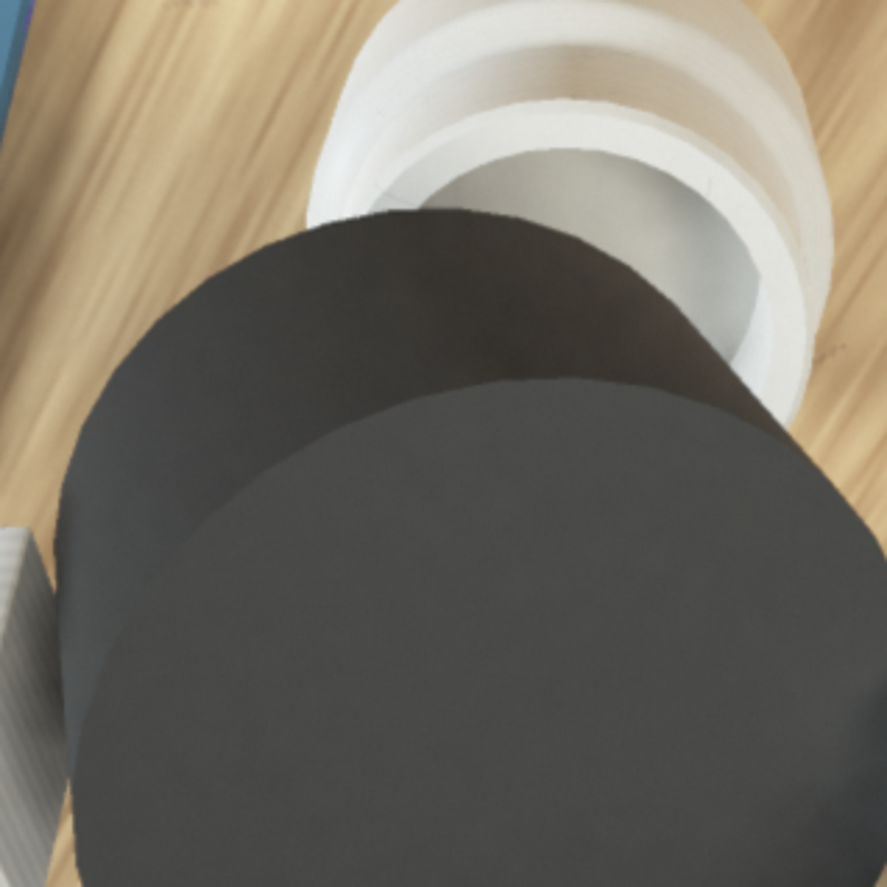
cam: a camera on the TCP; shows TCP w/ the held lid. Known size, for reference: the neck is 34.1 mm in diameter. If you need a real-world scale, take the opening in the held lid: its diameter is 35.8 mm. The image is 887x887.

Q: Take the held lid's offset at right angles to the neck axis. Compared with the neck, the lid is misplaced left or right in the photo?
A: Left
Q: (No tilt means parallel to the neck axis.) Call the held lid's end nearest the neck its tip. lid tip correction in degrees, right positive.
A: 14
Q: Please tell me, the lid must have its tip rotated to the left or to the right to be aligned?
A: To the right.
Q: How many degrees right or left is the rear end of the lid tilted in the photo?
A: 14° right.
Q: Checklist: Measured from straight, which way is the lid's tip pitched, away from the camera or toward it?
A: The tip is pitched 6° away from the camera.
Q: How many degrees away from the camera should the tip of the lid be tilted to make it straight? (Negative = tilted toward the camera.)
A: -6°
